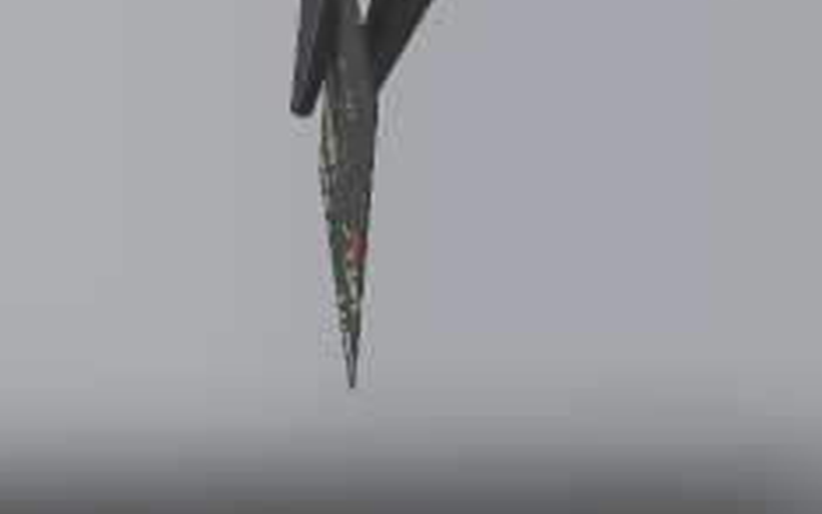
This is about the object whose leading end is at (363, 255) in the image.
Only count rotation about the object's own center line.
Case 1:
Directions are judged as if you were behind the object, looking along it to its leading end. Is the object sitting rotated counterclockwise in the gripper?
No
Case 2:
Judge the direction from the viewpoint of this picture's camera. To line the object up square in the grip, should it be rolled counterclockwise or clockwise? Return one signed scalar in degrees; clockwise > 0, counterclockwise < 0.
22
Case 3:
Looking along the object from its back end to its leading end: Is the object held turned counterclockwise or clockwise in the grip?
Clockwise
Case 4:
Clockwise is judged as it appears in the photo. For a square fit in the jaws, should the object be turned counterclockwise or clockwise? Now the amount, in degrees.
22° clockwise
